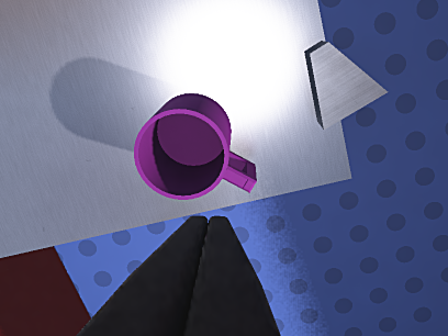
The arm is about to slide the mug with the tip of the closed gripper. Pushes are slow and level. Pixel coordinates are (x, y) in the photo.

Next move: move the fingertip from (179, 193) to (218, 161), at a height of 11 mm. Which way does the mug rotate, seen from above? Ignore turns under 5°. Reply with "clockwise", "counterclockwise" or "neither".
counterclockwise
